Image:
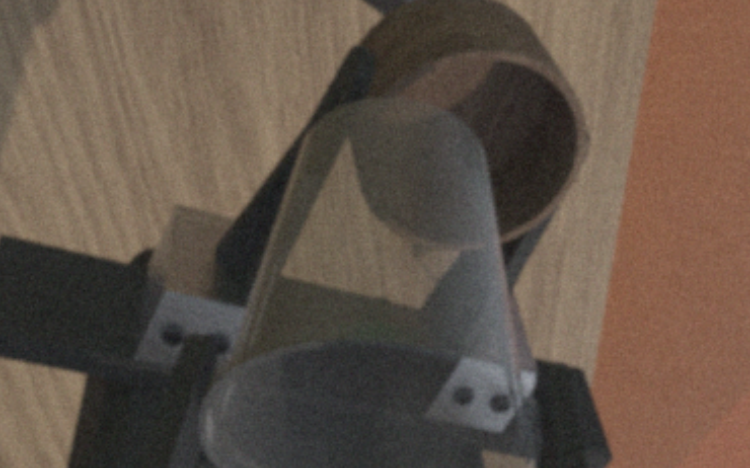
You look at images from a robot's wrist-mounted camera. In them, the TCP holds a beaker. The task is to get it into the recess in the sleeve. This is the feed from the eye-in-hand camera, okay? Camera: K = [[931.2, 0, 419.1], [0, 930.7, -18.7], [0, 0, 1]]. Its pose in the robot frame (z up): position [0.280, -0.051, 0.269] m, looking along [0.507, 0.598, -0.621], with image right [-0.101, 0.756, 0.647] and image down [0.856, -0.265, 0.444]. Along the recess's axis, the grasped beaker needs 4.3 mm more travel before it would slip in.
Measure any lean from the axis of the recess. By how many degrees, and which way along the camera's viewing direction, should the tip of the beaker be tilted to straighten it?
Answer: 8.4° away from the camera

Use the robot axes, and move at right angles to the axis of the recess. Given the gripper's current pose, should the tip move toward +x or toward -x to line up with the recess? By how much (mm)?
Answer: 1.2 mm +x

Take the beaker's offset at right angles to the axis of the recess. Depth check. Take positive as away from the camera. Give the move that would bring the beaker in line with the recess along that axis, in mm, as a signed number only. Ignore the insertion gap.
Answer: +6.1

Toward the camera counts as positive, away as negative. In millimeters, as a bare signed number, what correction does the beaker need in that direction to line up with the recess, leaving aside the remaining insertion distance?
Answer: -6.1

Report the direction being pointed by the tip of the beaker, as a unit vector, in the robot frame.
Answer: [-0.08, 0.67, -0.74]

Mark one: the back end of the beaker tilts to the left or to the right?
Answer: left

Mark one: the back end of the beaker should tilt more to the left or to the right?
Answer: right

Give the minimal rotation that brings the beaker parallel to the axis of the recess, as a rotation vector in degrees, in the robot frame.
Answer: [-11, -10, -8]

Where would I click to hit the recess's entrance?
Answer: (474, 155)

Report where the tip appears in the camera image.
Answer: (392, 167)

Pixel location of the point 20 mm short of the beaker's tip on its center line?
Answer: (383, 275)

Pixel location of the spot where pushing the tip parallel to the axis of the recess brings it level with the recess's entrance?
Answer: (388, 151)

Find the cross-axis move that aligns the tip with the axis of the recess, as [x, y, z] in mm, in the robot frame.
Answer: [1.2, 11.9, 7.4]
